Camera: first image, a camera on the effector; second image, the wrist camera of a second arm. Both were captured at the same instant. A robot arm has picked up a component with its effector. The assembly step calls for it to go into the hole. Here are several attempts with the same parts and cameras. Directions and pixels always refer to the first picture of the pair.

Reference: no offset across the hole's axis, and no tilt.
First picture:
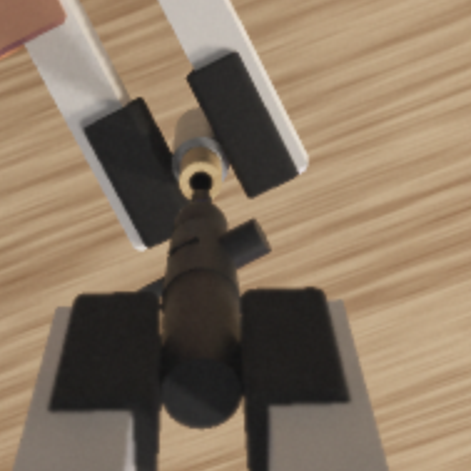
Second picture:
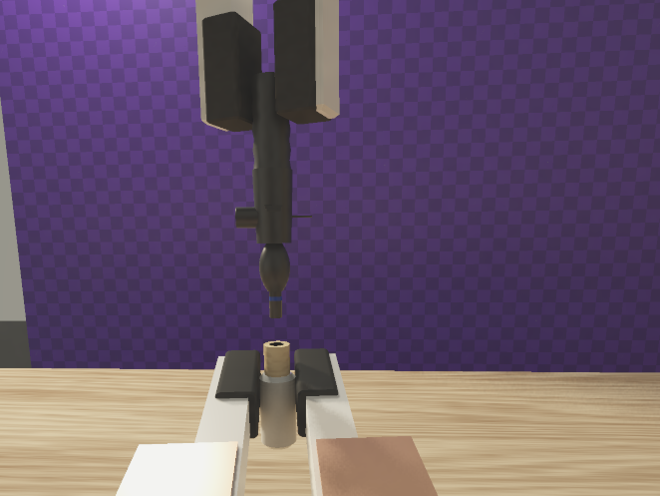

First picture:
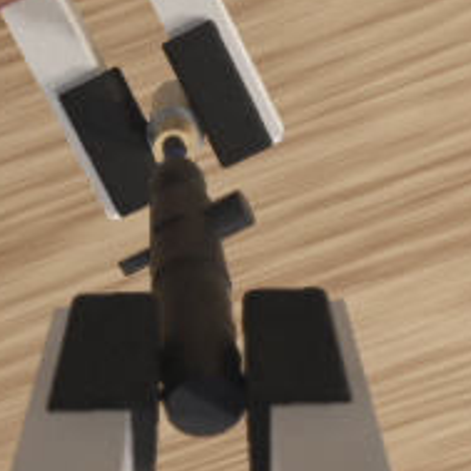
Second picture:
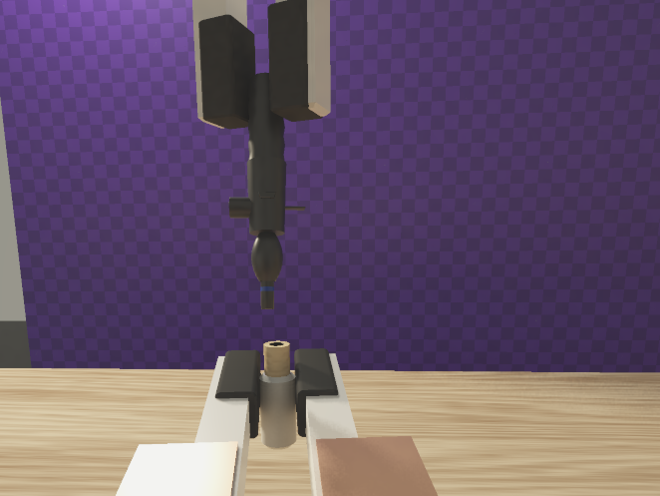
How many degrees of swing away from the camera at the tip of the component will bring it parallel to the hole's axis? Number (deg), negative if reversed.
11

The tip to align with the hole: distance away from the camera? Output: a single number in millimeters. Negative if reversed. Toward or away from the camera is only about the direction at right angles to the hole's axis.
5
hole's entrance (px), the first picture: (174, 150)
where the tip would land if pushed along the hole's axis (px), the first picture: (174, 124)
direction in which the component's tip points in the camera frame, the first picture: [-0.13, -0.51, 0.85]

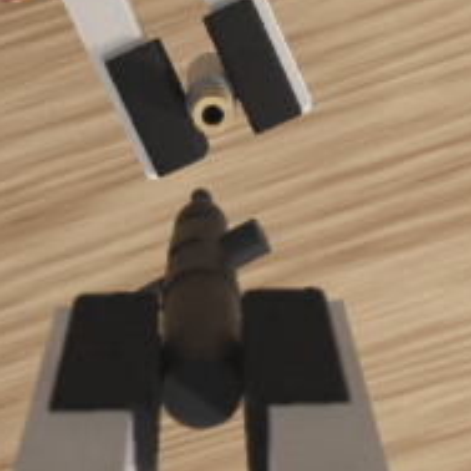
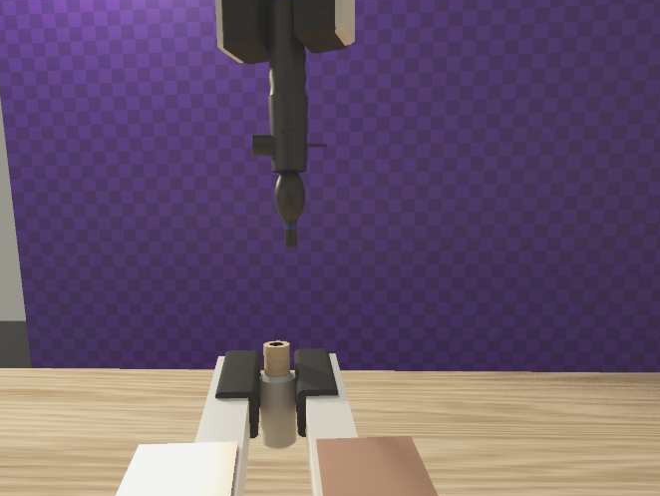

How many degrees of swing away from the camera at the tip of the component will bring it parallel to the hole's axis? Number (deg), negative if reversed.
0

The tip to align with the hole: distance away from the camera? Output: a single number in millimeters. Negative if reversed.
-6
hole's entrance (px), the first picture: (212, 115)
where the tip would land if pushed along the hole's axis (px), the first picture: (200, 146)
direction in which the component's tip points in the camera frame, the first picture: [-0.05, -0.35, 0.94]

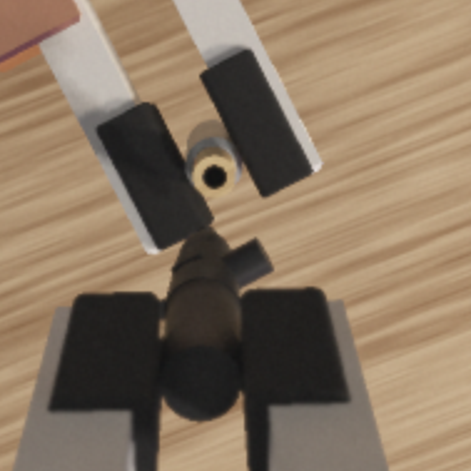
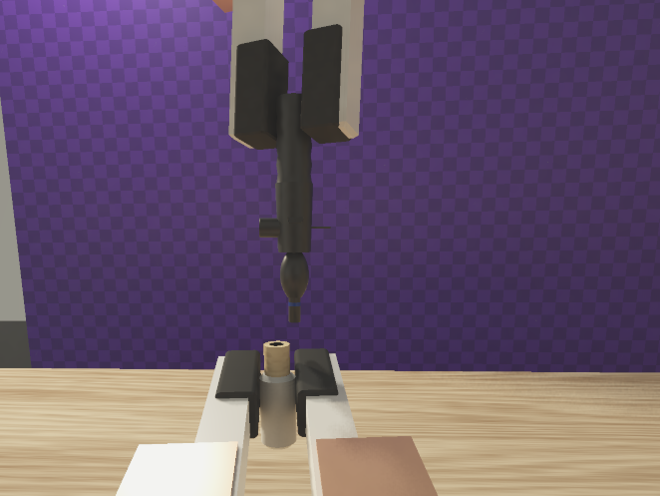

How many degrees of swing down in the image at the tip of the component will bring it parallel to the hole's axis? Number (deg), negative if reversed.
0

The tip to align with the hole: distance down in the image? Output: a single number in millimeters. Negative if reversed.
-9
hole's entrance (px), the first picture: (214, 177)
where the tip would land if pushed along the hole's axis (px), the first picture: (206, 227)
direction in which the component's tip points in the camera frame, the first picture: [-0.04, -0.22, 0.97]

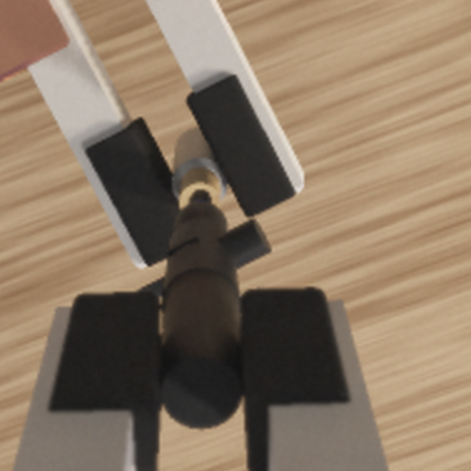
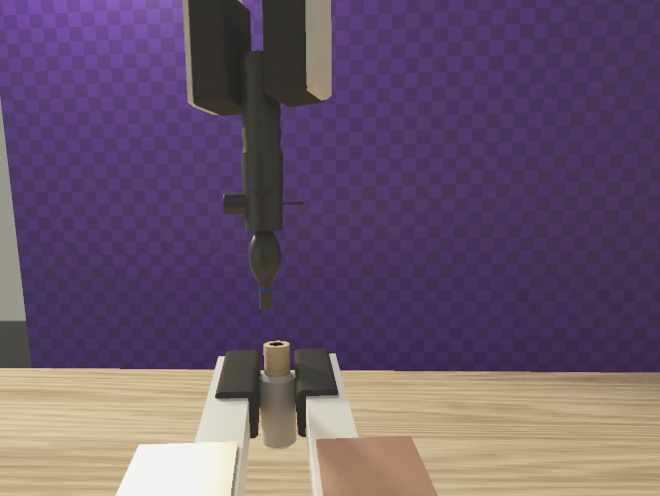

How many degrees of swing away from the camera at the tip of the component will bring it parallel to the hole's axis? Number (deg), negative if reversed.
0

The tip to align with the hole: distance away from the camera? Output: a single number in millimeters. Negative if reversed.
5
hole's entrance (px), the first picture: (200, 202)
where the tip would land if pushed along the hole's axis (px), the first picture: (200, 176)
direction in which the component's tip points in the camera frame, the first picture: [-0.05, -0.34, 0.94]
